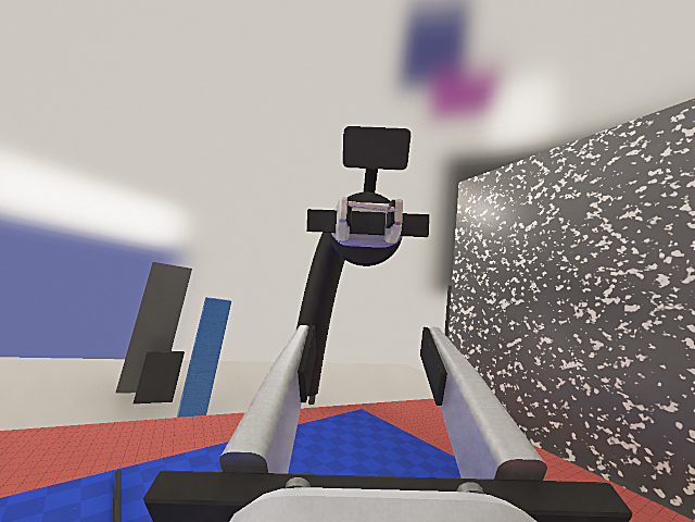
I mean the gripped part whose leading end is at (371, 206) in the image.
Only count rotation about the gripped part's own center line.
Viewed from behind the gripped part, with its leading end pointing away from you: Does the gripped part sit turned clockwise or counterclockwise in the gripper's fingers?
Counterclockwise
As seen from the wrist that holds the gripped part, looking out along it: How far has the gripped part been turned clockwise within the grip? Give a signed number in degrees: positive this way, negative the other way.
-5
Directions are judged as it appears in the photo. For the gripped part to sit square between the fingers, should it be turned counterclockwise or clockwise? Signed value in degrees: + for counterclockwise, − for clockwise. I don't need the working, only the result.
5
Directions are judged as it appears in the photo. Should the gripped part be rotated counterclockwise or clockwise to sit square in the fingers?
Counterclockwise
